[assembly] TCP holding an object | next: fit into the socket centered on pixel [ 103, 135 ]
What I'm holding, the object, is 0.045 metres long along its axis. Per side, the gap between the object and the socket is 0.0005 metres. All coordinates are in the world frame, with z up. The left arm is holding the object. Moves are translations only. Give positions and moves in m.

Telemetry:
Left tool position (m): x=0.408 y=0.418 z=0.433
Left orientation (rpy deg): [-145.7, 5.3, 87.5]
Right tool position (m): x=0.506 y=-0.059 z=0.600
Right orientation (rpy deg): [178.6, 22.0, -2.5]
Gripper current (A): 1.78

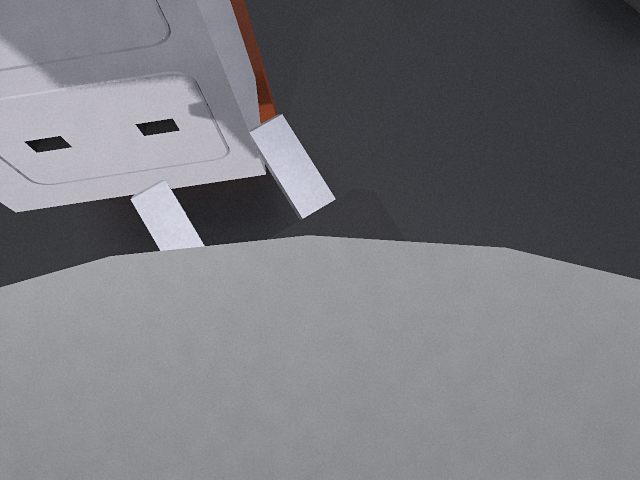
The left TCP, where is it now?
x=0.408 y=0.418 z=0.433
